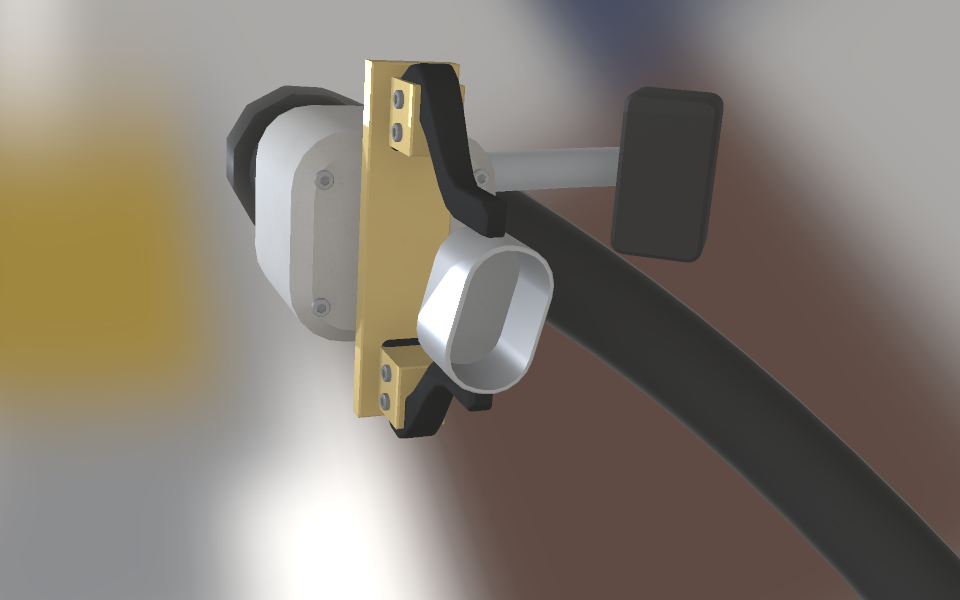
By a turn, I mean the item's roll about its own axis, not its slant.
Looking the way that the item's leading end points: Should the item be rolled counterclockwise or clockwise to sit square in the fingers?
Clockwise

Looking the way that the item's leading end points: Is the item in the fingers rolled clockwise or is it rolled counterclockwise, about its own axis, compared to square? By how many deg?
Counterclockwise, 13°
